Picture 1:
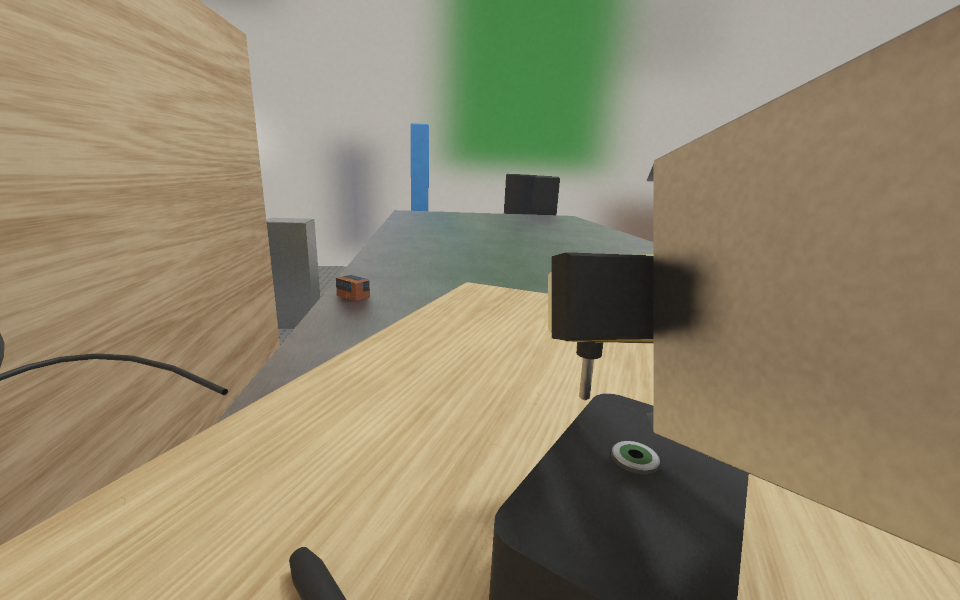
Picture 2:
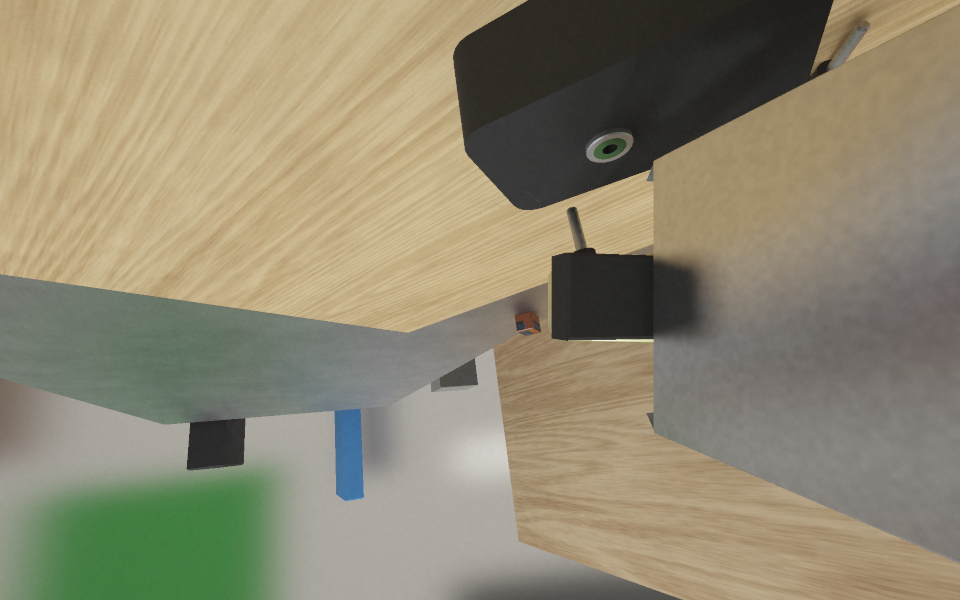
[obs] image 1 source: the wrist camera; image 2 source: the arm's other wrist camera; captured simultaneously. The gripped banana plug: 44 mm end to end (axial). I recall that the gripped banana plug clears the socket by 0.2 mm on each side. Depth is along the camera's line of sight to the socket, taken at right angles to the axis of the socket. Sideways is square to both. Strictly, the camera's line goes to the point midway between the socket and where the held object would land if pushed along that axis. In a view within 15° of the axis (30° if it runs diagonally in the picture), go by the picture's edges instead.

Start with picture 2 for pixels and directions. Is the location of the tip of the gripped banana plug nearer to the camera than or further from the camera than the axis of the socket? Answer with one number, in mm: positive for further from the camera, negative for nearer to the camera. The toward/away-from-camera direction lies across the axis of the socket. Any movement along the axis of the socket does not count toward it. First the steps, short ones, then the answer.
Picture 2: tip at (571, 208), socket at (609, 149)
Picture 1: tip at (584, 398), socket at (635, 454)
Let g be the gap along the axis, d the offset away from picture 2's camera, and s the offset to the right in picture 2
s ≈ -15.9 mm
In picture 2 it looks 15.3 mm out along the axis: 0.84 g + 0.55 d + 0.04 s = 15.3
In picture 1 it looks -20.5 mm across the axis (right is positive): -0.96 d - 0.26 s = -20.5
Solving: g = 2.2 mm, d = 25.7 mm
=> 25.7
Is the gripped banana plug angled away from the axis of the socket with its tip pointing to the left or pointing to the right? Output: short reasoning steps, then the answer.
Tip at (571, 208)
10 mm back along its center line: (577, 233)
If it were straight, that would be at (576, 233)
The difference has a component of 1.1 px to the right
At about 2.89 px/mm, that's 1.1 / 2.89 = 0.4 mm
Its rear end leans asin(0.4 / 10) = 2° that way, so its tip points to the left
=> Left
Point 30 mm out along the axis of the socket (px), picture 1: (652, 364)
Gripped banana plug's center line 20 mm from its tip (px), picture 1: (589, 348)
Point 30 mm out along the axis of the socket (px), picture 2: (632, 239)
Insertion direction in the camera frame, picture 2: [-0.12, -0.95, 0.29]
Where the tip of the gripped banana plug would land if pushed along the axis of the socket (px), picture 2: (570, 203)
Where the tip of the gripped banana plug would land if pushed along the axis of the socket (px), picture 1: (583, 403)
